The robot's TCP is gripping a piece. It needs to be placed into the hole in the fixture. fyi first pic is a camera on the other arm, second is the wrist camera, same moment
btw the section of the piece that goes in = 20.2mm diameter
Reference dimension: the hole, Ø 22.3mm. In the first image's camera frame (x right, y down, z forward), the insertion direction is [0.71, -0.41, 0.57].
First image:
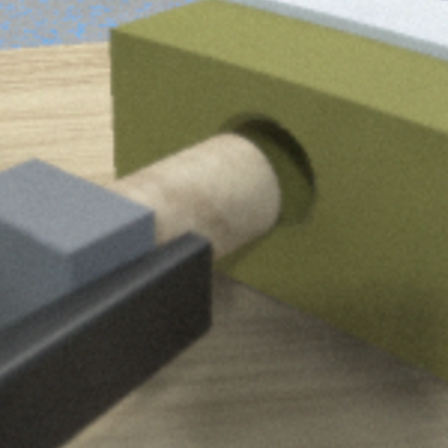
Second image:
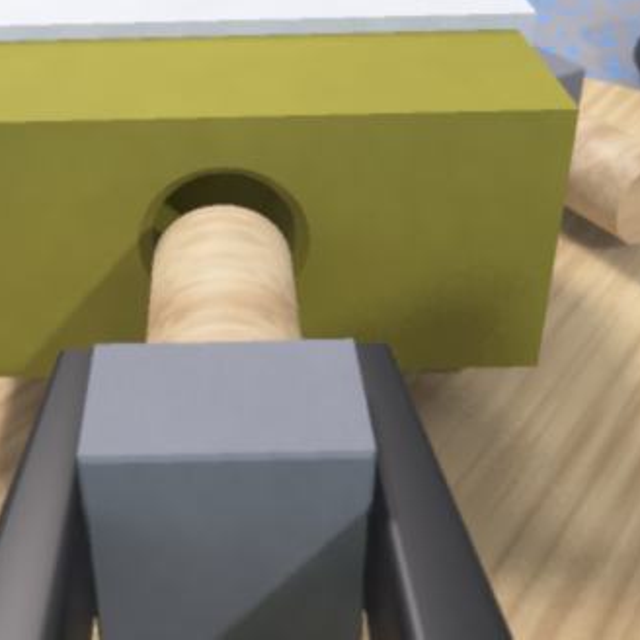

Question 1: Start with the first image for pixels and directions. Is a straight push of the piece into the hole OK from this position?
Yes. It's lined up and straight, so slide it straight in.
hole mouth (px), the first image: (262, 177)
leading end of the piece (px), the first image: (237, 185)
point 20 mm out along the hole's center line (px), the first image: (192, 213)
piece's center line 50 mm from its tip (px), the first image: (30, 292)
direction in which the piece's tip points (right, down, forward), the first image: [0.71, -0.41, 0.57]
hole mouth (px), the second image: (224, 242)
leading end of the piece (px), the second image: (222, 265)
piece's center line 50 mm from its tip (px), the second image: (228, 535)
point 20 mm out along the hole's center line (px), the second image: (226, 322)
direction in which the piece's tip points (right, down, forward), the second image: [0.00, -0.47, 0.88]
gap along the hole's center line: 7.0 mm
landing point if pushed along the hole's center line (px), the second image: (221, 239)
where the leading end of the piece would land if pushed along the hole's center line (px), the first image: (260, 174)
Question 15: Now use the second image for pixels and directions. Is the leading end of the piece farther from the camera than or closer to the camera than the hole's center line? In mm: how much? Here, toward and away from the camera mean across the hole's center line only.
closer, 0.6 mm
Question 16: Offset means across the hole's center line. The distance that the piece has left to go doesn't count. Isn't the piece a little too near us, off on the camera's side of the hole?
Yes
